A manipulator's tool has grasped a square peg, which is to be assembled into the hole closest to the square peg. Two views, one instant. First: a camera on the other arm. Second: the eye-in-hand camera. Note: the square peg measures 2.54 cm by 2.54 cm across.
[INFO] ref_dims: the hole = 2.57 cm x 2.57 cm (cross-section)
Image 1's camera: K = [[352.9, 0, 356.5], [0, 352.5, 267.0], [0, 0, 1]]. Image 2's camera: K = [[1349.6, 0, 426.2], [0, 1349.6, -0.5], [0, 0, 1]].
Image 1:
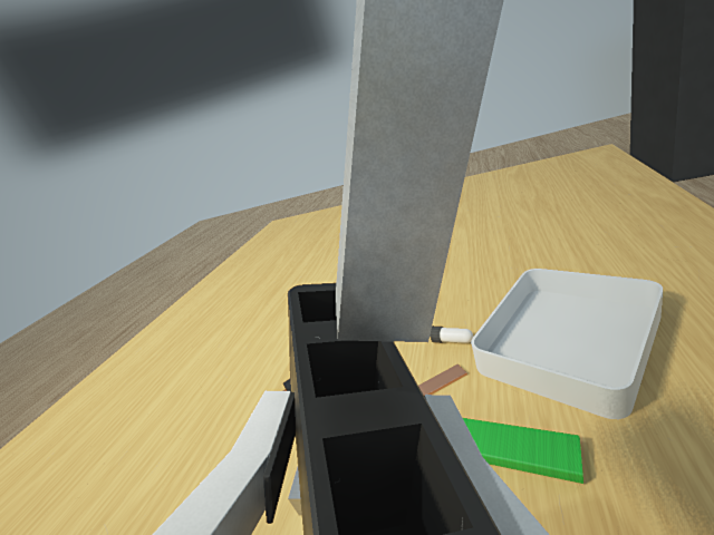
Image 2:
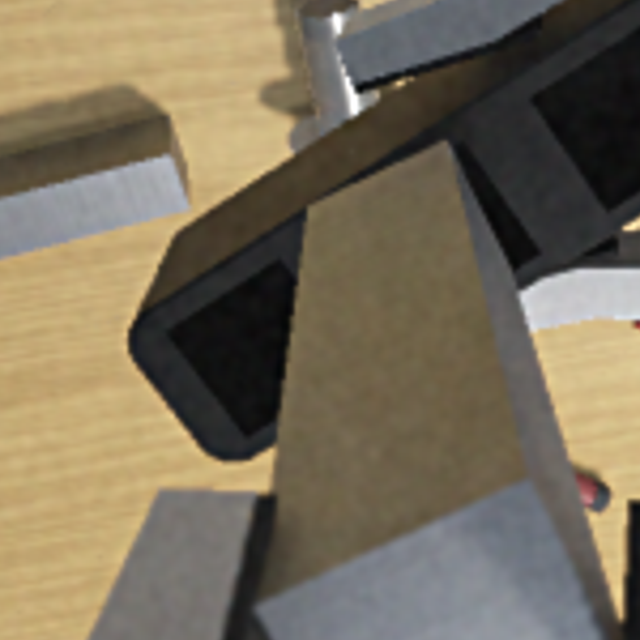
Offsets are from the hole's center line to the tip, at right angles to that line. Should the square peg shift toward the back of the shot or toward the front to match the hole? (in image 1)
Toward the front
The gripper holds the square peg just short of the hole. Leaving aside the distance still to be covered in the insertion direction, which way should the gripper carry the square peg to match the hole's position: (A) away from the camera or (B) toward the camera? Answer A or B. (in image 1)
B
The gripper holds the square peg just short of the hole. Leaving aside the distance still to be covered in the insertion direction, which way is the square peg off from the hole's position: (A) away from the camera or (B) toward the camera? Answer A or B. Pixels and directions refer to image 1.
A
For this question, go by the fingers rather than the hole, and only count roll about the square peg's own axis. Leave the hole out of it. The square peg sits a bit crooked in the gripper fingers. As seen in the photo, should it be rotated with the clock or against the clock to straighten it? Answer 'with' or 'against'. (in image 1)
with
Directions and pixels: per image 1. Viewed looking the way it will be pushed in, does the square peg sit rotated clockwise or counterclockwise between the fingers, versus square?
counterclockwise
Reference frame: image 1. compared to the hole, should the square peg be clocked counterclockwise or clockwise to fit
counterclockwise
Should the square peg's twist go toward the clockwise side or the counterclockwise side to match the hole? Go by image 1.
counterclockwise
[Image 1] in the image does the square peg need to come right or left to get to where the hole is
left
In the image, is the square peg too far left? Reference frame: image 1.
No
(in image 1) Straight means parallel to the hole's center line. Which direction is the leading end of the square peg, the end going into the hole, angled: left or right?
left
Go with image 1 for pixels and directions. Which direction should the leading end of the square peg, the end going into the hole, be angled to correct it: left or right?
right
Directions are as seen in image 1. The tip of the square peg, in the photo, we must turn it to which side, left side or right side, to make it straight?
right
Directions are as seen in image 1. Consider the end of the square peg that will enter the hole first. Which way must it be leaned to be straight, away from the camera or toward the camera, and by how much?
Toward the camera, 3°
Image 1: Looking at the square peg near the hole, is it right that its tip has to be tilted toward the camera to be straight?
Yes
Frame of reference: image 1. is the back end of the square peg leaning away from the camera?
no
